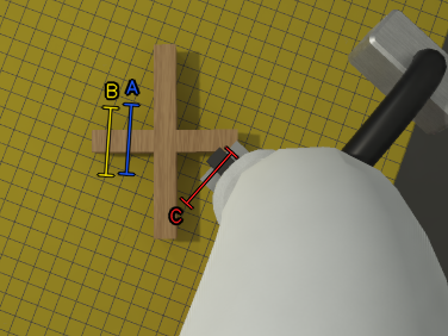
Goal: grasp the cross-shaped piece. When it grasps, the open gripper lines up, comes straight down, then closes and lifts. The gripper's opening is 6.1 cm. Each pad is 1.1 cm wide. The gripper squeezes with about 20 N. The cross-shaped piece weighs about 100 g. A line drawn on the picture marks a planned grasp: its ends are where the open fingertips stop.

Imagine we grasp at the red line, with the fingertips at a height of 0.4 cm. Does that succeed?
No
